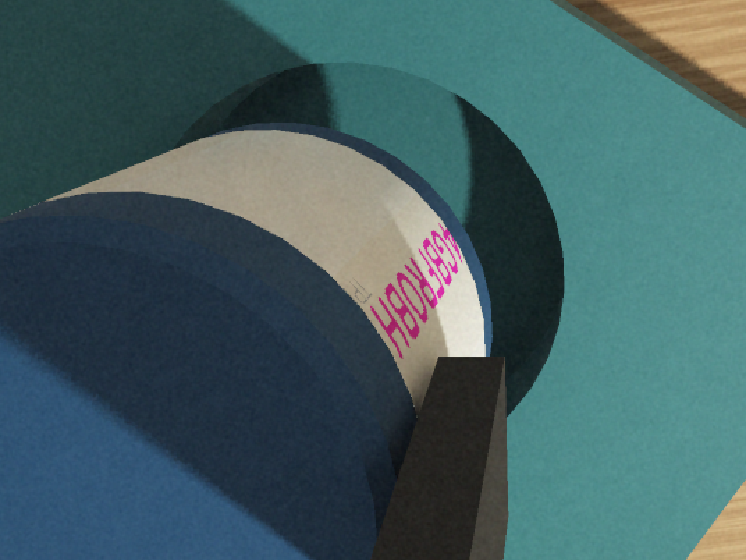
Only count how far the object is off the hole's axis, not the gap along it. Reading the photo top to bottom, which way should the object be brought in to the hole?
Toward the top
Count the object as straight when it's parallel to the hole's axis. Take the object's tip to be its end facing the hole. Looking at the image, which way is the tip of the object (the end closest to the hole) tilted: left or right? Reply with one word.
right
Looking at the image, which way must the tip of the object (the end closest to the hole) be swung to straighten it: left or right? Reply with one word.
left
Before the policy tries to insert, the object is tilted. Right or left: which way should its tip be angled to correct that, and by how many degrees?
Left, 2 degrees
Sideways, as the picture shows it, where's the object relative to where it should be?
Too far left
